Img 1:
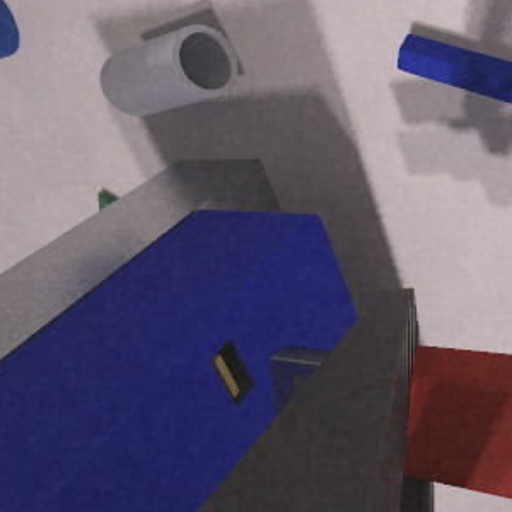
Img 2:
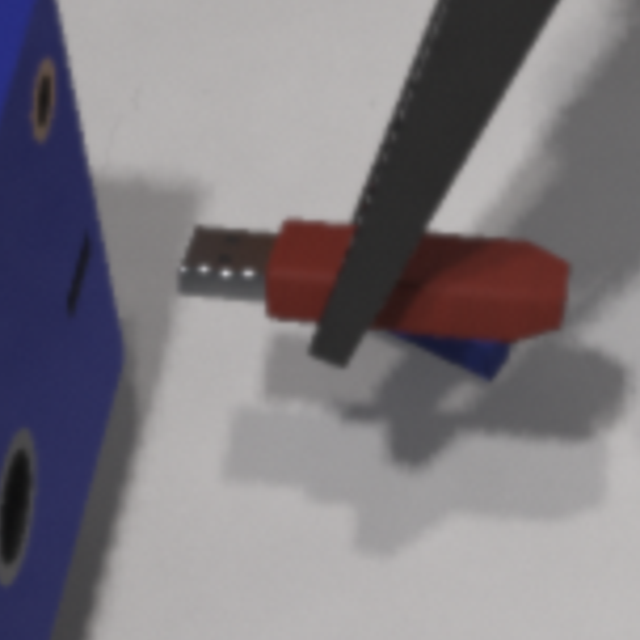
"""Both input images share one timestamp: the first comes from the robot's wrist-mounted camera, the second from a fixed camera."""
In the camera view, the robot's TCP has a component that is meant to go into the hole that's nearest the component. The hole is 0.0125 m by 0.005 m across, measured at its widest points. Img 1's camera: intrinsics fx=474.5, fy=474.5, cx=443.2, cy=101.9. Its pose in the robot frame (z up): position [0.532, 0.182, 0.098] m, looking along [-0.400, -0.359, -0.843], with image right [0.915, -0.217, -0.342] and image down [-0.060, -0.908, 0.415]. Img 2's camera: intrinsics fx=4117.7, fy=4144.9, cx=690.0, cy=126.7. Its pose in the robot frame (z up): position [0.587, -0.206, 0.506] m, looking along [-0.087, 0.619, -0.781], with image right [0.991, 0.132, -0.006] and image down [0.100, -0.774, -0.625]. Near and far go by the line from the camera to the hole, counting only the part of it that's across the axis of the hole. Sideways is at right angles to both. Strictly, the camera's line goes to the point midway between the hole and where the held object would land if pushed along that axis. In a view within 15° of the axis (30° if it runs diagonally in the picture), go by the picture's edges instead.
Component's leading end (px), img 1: [281, 386]
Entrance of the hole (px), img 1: [234, 372]
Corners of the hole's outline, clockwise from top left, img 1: [231, 337], [255, 383], [237, 408], [211, 360]
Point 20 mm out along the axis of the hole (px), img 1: [320, 392]
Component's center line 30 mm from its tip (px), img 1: [444, 412]
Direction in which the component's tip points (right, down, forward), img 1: [-0.92, 0.11, 0.38]
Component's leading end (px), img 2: [186, 259]
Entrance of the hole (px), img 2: [79, 275]
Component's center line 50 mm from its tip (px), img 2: [553, 294]
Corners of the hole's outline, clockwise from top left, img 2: [87, 228], [91, 250], [71, 323], [66, 301]
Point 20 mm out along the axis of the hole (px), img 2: [223, 291]
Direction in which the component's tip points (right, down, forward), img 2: [-1.00, -0.09, 0.04]
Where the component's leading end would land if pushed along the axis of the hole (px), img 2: [82, 248]
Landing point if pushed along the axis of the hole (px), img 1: [219, 372]
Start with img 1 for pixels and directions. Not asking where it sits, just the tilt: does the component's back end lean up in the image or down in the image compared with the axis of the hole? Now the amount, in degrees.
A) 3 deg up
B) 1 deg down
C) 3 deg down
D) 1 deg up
A
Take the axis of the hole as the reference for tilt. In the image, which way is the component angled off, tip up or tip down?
Tip down
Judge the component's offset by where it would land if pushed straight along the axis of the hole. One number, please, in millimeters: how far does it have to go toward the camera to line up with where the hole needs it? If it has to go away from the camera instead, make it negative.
-4 mm
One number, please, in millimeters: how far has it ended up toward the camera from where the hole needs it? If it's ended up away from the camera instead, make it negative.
+4 mm
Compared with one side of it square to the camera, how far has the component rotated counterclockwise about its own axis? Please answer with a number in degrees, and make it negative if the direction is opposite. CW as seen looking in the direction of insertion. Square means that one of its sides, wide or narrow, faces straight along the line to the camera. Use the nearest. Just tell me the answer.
+34
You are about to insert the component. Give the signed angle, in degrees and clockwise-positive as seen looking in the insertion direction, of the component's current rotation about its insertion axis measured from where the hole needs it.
+24°
